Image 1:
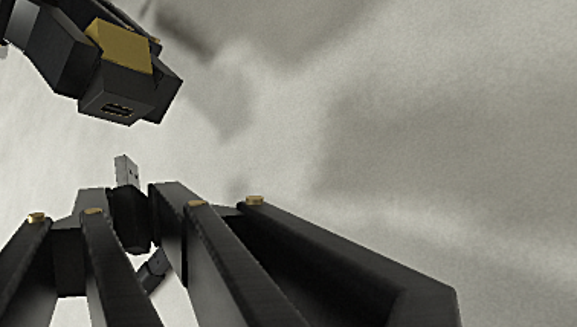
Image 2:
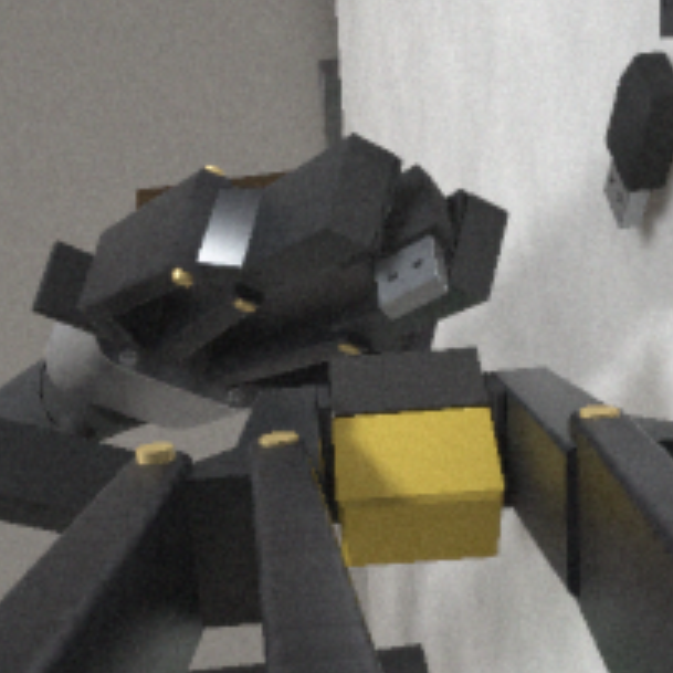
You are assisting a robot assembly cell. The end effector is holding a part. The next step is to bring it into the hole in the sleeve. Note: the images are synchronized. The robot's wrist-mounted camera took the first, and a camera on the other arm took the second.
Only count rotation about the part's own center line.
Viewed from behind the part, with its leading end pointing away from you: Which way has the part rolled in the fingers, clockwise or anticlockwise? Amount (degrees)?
25.6° anticlockwise
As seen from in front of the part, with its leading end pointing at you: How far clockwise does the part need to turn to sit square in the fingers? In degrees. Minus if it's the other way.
-25.6
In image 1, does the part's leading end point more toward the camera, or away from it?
Away
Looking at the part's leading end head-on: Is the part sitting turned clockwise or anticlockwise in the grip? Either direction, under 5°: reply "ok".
Clockwise
